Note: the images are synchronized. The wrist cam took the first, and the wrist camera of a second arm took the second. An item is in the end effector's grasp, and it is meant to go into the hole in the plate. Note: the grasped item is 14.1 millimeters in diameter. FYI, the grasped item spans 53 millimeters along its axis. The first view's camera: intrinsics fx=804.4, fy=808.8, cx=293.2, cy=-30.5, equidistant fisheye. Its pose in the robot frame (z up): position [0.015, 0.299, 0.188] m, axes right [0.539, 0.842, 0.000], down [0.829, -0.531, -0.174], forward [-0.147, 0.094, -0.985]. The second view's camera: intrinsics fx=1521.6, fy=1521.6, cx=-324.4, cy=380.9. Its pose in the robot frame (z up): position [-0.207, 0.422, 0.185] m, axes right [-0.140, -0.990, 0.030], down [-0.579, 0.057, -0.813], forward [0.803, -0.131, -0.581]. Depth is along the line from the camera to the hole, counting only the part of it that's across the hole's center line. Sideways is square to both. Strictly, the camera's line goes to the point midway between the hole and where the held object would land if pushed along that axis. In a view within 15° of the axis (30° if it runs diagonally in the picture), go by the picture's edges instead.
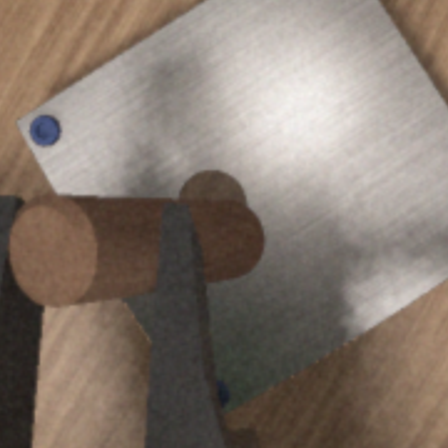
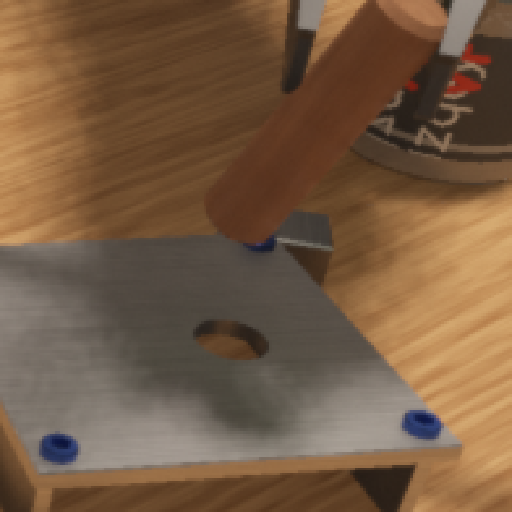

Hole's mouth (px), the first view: [212, 204]
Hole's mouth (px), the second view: [231, 339]
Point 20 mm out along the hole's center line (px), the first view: [201, 216]
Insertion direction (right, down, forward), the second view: [-0.03, 0.81, 0.58]

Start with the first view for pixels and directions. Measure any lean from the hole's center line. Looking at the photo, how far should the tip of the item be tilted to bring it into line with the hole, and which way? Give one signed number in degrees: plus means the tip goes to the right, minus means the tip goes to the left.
-21°
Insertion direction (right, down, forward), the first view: [0.00, 0.17, 0.98]
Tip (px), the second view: [231, 222]
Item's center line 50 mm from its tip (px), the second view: [407, 17]

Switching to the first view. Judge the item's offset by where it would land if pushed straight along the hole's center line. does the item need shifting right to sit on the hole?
no

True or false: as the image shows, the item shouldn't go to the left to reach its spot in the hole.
False
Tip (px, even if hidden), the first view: [231, 238]
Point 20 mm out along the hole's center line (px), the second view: [256, 251]
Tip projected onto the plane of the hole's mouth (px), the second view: [203, 323]

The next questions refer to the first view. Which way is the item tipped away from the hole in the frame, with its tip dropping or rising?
dropping

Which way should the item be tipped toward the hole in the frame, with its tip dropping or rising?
rising
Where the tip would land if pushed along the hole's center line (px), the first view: [240, 221]
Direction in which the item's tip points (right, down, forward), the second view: [-0.32, 0.60, 0.73]
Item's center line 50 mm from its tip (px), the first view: [56, 250]

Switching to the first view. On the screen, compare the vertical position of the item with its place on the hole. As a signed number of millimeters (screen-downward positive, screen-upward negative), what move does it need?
-3.5 mm

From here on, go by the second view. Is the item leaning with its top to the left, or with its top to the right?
Top to the right

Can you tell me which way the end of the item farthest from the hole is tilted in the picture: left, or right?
Right
